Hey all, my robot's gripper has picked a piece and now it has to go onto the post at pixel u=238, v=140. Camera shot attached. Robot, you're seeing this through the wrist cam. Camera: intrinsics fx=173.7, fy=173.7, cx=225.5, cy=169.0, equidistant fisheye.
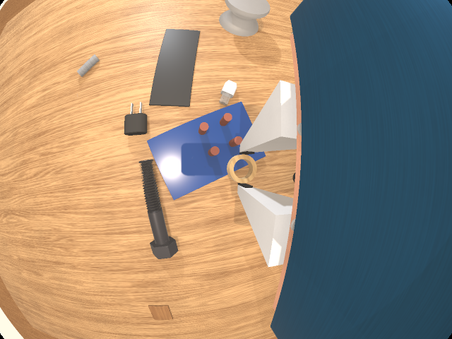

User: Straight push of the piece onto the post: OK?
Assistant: Not yet. Shift the piece 29 mm up in the image and 16 mm away from the camera. Then push it straight on.
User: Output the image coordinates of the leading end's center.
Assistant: x=240, y=168
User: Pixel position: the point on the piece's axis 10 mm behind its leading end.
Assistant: x=243, y=168
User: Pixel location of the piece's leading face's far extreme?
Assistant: x=252, y=165
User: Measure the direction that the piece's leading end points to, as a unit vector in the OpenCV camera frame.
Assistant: [-0.22, -0.04, 0.98]
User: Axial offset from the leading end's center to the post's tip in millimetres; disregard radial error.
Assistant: Can't tell exactly at this size: roughly 22 to 43 mm. A closer look would help.
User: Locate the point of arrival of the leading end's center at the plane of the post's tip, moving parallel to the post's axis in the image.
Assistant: x=231, y=167
